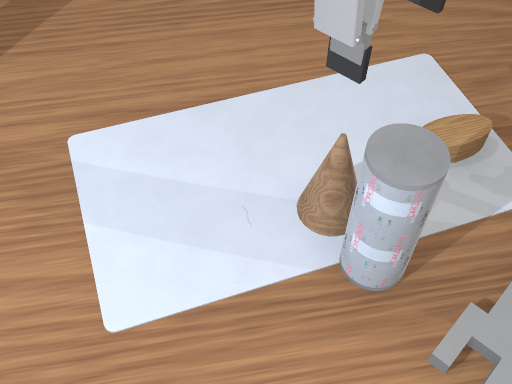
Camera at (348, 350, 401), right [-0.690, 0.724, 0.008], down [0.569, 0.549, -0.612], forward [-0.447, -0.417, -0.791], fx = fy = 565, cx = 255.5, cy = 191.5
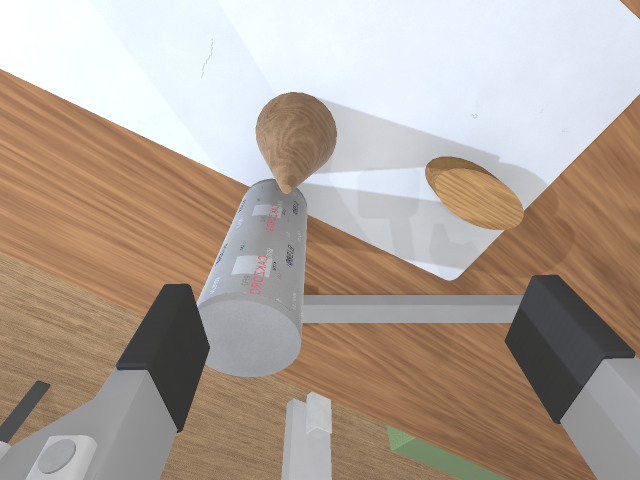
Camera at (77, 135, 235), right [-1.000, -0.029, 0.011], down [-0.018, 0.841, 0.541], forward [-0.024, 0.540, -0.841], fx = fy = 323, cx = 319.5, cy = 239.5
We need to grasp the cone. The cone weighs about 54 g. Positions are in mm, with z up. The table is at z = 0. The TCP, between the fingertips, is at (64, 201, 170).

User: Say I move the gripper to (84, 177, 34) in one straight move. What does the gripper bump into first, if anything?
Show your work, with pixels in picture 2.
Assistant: Path of the gripper's tip: (358, 314) to (302, 115)
Height above the table: 170 mm to 34 mm
Nothing is in the way.
Answer: Nothing

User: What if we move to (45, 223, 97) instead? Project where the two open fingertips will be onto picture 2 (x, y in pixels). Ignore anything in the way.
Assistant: (289, 243) and (462, 238)

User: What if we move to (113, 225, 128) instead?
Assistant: (123, 281) and (330, 276)

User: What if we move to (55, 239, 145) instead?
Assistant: (258, 338) and (473, 333)

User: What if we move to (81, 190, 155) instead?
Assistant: (152, 253) and (448, 246)
